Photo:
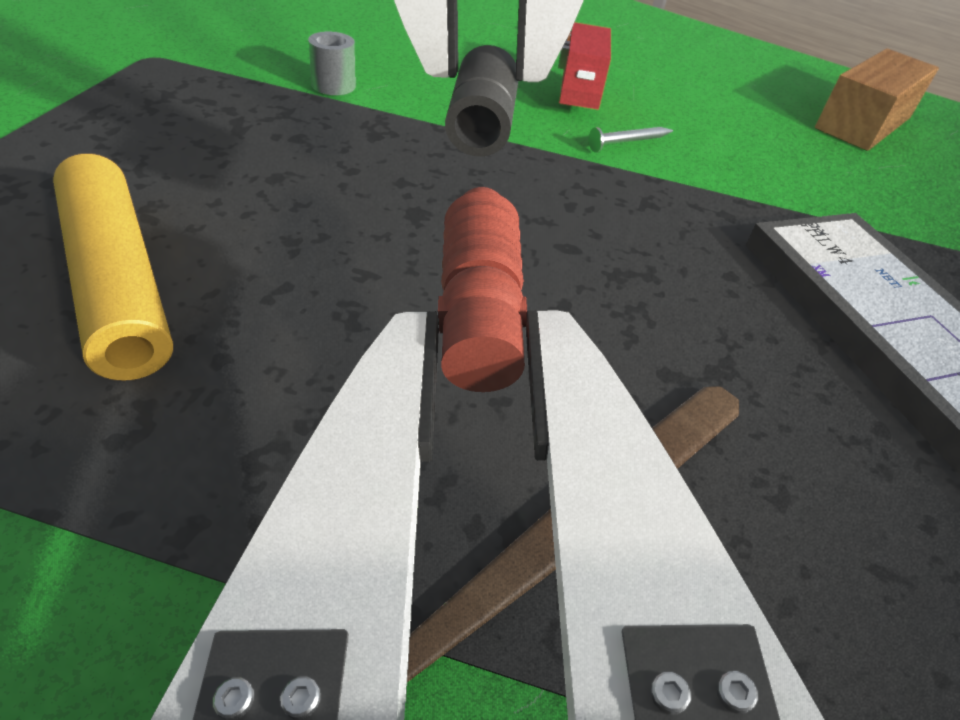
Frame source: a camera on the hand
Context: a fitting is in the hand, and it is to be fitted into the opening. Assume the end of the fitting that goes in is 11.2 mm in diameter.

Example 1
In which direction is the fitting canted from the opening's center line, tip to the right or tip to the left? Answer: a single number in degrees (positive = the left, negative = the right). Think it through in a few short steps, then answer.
Tip at [481, 205]
50 mm back along its center line: [483, 363]
If it were straight, that would be at [452, 364]
The difference has a component of 29.7 px to the right
At about 5.39 px/mm, that's 29.7 / 5.39 = 5.5 mm
Its back end leans asin(5.5 / 50) = 6° that way, so its tip points to the left
Final answer: 6

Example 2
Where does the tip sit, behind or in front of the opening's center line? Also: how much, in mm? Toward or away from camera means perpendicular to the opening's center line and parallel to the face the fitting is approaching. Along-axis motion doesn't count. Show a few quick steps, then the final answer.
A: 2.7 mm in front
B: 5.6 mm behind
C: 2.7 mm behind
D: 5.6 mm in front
Tip at [481, 205], opening at [477, 127]
Gap along the axis ≈ 23.8 mm
Pushed straight in, it lands at [491, 150]
Its miss has a component of 19.8 px away from the viewer
Scale that way ≈ 3.54 px/mm
Offset = 19.8 / 3.54 = 5.6 mm
Final answer: B

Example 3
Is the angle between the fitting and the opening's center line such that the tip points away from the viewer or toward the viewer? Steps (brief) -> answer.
Tip at [481, 205]
50 mm back along its center line: [483, 363]
If it were straight, that would be at [452, 364]
The difference has a component of 5.7 px toward the viewer
At about 3.53 px/mm, that's 5.7 / 3.53 = 1.6 mm
Its back end leans asin(1.6 / 50) = 2° that way, so its tip points away from the viewer
Final answer: Away
